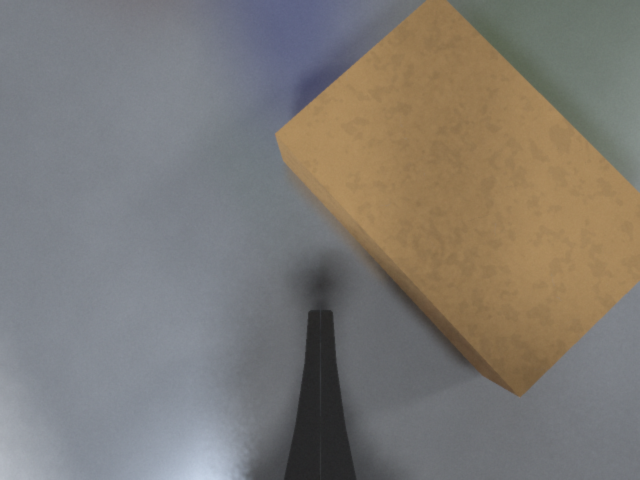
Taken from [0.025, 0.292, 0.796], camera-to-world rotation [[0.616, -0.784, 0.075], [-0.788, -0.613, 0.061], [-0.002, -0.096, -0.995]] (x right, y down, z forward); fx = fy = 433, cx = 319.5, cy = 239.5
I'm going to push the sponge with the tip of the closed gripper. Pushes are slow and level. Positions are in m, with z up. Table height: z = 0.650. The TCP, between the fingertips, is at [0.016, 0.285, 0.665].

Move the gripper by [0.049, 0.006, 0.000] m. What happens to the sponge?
It slides, and turns clockwise by about 20° (seen from above).

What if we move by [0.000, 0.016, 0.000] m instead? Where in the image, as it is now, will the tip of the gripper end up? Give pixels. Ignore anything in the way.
[277, 286]
